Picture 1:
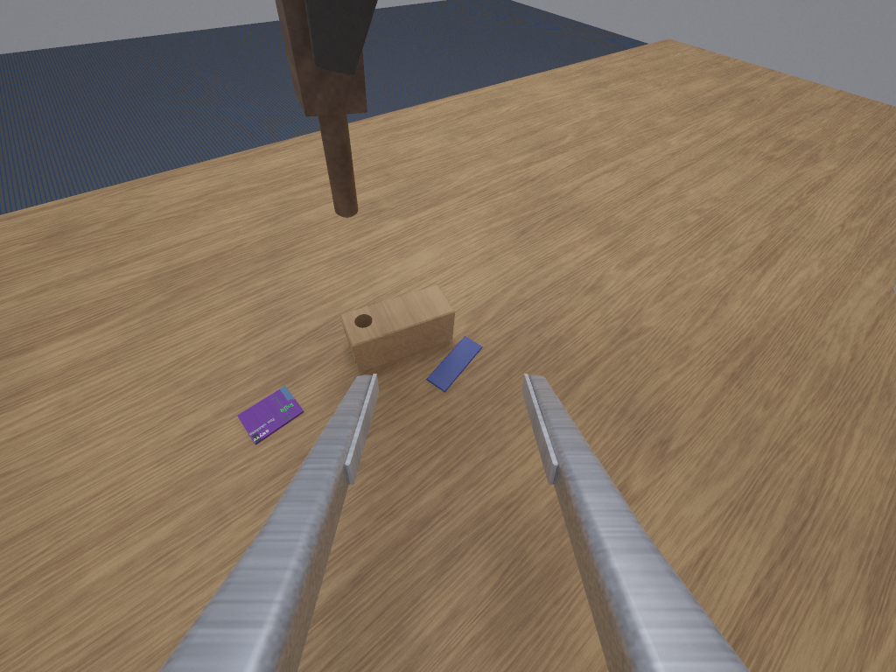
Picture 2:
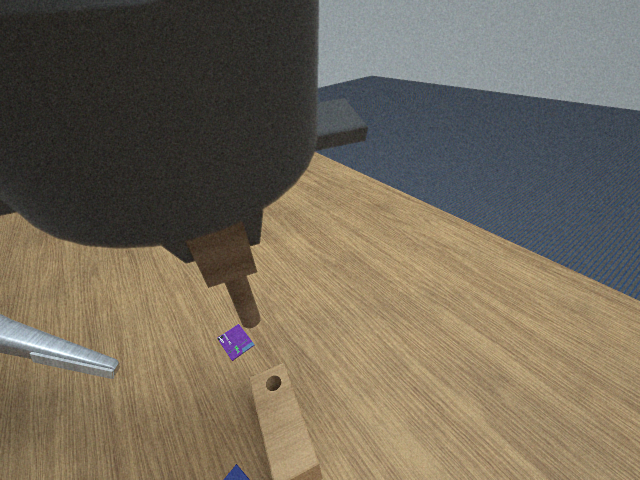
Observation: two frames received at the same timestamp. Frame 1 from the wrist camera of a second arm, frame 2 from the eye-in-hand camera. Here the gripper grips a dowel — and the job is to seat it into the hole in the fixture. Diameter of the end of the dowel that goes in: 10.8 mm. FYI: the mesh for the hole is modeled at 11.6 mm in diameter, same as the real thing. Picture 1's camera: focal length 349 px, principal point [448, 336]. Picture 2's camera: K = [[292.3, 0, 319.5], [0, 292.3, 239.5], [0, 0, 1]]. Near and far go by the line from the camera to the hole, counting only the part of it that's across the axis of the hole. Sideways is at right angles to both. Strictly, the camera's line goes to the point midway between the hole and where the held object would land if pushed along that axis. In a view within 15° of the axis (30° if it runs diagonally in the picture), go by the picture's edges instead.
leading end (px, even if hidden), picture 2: [251, 321]
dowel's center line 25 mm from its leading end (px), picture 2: [241, 293]
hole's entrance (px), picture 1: [363, 320]
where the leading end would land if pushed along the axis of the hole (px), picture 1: [369, 319]
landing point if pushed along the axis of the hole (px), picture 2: [275, 388]
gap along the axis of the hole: 79.5 mm
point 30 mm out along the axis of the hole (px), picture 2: [266, 361]
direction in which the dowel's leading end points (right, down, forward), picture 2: [0.06, 0.75, 0.66]
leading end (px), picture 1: [347, 212]
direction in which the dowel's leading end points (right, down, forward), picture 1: [-0.10, 0.60, 0.79]
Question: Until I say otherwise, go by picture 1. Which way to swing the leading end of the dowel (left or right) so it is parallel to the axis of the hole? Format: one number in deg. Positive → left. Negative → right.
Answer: -3
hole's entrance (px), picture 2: [273, 383]
